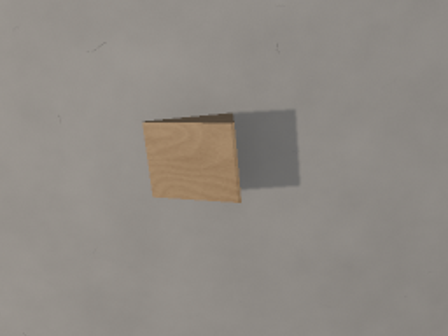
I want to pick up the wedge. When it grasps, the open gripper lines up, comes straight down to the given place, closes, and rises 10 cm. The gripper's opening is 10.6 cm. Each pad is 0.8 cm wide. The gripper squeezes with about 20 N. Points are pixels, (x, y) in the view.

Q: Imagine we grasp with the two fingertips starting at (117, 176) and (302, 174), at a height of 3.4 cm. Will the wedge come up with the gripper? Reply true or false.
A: false
